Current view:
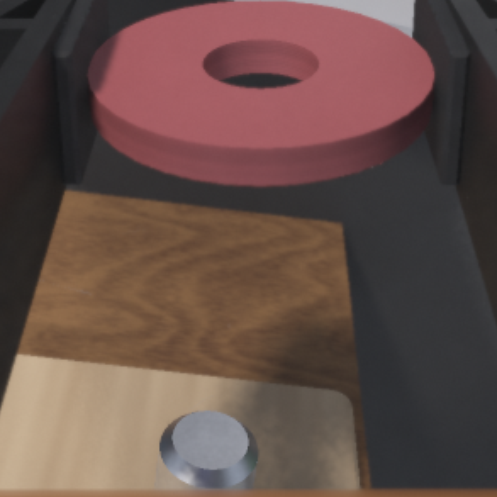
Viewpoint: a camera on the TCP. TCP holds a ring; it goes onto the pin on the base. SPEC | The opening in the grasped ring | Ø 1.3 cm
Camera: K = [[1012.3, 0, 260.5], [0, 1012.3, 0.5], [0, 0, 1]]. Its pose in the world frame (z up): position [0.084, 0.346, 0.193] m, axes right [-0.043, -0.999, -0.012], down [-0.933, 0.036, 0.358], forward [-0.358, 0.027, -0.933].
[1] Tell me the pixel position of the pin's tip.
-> (210,439)

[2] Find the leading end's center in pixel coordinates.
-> (260,97)

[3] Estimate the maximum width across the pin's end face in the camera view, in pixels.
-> 76 px

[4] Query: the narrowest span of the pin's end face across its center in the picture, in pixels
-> 58 px

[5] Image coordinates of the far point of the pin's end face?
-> (214,411)

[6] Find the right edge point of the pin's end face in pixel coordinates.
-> (248,444)

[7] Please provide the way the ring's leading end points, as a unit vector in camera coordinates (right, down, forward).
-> [0.00, 0.93, 0.36]

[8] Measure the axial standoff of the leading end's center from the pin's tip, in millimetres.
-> 46 mm

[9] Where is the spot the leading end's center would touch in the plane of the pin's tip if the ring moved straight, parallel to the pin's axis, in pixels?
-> (215,412)

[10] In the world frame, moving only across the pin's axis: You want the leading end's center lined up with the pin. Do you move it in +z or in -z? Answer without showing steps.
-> +z

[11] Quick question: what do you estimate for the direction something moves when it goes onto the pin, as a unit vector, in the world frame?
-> [-0.99, 0.17, 0.00]

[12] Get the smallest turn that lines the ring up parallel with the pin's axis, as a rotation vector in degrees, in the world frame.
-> [0, 0, -7]

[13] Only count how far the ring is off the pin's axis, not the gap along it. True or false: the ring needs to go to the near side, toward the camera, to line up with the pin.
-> True

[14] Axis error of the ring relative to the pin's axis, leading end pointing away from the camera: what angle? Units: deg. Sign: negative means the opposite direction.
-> 1

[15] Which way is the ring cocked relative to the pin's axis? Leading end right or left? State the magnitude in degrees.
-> right, 7°
